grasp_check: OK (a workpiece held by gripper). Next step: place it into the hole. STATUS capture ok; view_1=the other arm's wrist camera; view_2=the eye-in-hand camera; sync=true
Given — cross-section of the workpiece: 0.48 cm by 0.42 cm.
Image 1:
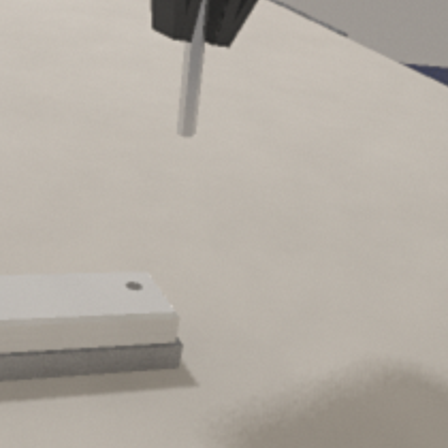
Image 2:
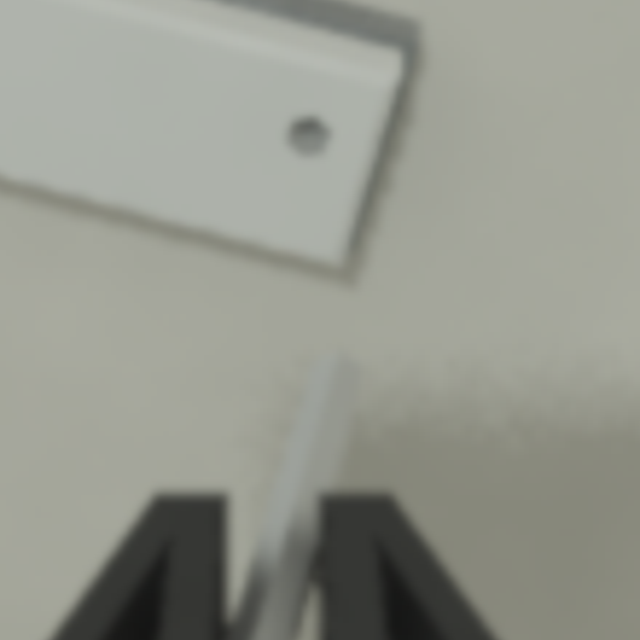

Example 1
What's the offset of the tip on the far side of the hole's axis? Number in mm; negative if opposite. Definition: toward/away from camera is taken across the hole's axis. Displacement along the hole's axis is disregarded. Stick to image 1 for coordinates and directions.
1
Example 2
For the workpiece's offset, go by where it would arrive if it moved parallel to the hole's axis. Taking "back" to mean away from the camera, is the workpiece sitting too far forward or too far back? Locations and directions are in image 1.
too far back
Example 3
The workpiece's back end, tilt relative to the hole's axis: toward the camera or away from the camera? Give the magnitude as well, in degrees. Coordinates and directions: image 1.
toward, 2°
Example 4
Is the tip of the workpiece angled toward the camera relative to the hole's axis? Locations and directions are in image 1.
no
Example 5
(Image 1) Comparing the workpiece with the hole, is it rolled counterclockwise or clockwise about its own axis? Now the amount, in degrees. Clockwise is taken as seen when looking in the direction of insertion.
Hard to tell from this view: probably between 10° counterclockwise and 43° counterclockwise. I'd look again from closer, or from another side.
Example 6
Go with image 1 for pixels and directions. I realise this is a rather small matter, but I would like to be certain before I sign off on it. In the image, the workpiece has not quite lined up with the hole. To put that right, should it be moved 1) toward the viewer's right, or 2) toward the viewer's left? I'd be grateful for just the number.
2
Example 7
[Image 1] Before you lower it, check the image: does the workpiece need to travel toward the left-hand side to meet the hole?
Yes
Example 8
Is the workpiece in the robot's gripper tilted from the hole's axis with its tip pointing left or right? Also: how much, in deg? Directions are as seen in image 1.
right, 5°
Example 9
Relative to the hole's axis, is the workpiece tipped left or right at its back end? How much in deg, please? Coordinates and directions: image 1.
left, 5°
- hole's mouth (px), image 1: x=134, y=286
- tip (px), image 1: x=186, y=134
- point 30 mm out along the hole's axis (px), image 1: x=151, y=182
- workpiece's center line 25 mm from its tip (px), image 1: x=196, y=31
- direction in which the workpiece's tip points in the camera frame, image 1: [-0.08, 0.86, 0.50]
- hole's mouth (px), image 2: x=308, y=137
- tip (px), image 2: x=338, y=374
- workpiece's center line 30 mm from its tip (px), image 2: x=276, y=592
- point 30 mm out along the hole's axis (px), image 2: x=286, y=266
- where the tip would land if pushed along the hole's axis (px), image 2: x=359, y=164
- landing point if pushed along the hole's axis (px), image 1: x=157, y=288
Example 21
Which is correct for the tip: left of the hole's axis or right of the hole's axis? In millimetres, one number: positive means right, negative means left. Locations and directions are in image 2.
6
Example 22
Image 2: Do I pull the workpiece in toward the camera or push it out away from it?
Pull it in toward the camera, 2 mm.
